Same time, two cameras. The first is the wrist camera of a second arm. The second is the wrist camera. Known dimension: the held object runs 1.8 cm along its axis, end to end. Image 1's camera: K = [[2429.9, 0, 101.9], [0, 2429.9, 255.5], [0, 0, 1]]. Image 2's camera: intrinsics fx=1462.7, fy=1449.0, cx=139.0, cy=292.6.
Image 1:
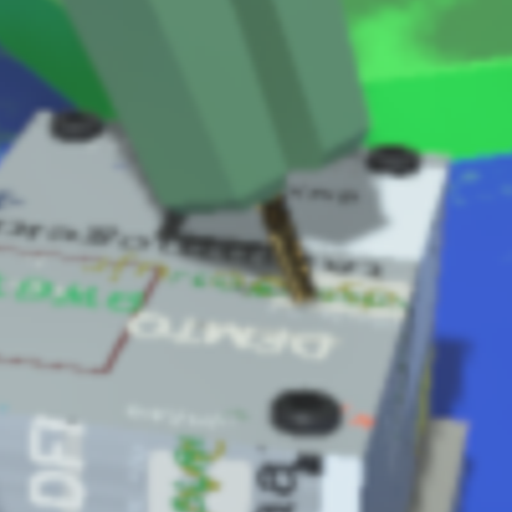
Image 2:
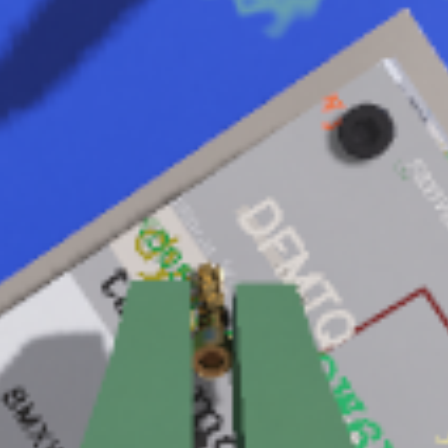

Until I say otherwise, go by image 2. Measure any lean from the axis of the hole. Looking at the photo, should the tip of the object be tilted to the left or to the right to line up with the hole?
To the right.

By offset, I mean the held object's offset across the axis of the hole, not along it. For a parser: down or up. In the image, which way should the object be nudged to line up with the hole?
down

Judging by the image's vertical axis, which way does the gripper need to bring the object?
Down

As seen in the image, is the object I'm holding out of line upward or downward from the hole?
upward

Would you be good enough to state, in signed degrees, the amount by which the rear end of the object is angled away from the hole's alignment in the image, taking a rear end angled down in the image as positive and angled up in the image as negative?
+21.4°
